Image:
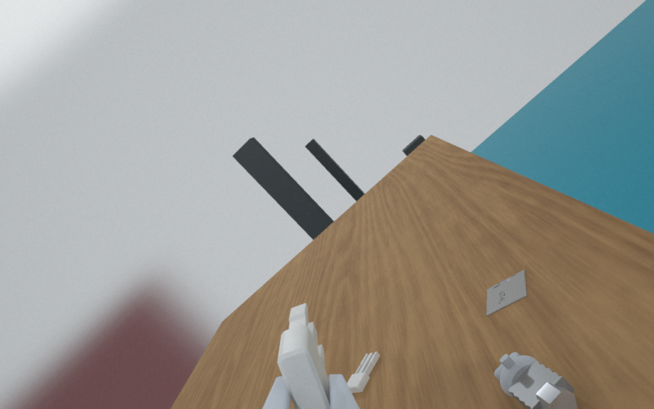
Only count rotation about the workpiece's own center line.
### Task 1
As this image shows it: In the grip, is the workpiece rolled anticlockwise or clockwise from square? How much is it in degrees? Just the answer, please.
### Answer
Anticlockwise, 19°
